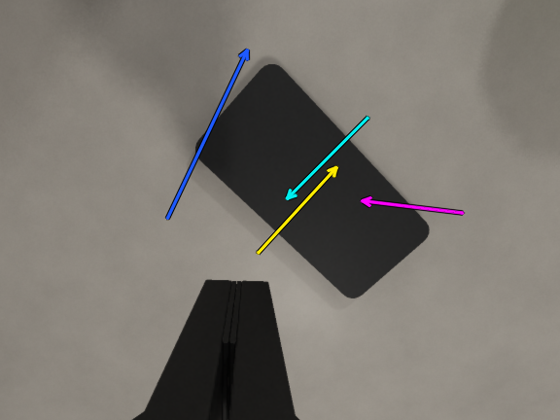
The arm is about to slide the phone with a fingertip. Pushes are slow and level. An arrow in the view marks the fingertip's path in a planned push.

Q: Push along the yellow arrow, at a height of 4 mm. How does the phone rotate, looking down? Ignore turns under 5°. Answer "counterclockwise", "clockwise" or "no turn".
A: no turn
